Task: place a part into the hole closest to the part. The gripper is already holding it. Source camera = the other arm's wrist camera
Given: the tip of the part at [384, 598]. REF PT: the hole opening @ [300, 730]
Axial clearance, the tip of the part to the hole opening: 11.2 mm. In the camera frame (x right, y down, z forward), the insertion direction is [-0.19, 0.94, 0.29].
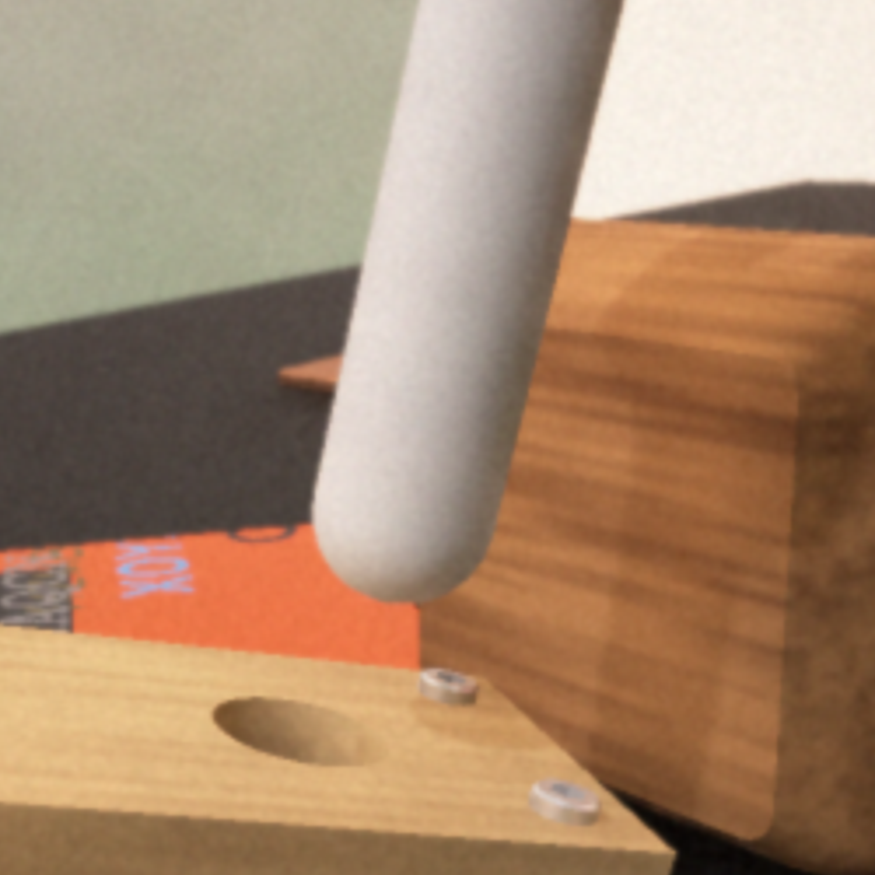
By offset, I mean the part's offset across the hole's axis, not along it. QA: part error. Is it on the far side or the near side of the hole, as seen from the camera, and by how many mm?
Near side, 2 mm
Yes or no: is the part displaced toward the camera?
Yes
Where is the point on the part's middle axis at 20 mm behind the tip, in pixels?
[453, 296]
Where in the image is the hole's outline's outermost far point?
[307, 703]
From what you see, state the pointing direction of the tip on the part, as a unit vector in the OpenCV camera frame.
[-0.19, 0.94, 0.29]
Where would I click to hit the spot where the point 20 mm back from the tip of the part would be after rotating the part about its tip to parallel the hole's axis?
[453, 296]
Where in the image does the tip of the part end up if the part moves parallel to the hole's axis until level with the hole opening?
[349, 753]
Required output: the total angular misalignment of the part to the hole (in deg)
0
